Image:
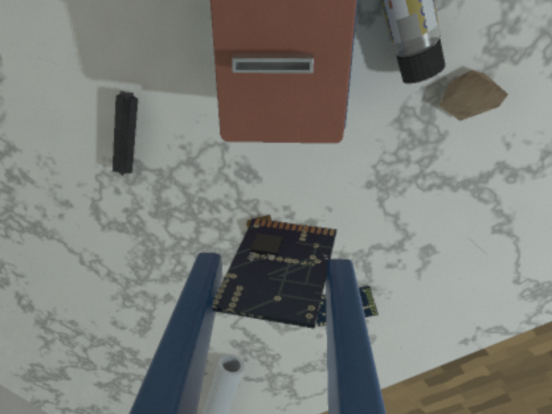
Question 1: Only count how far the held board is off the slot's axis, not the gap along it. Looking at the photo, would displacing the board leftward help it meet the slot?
Yes
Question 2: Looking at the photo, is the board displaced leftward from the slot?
No
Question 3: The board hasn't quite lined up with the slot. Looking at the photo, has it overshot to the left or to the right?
It has overshot to the right.
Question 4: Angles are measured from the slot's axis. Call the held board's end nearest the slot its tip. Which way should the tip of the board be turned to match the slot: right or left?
Left
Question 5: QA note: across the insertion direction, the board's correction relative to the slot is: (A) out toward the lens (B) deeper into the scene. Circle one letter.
A
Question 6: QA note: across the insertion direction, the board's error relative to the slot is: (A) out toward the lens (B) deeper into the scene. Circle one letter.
B
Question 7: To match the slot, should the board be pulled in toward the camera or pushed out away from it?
Pulled in
